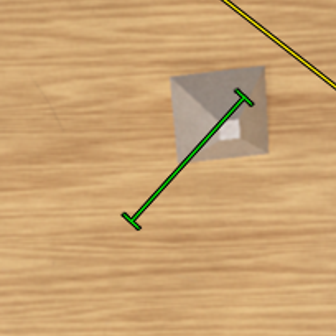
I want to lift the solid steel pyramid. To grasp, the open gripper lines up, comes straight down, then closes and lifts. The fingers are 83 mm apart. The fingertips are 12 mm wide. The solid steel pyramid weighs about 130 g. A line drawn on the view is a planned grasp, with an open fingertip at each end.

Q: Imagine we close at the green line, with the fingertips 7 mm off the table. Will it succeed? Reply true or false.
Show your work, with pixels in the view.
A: Open fingertips: (131, 221) and (244, 97)
Way in: a finger hits the solid steel pyramid at (247, 100).
Answer: false
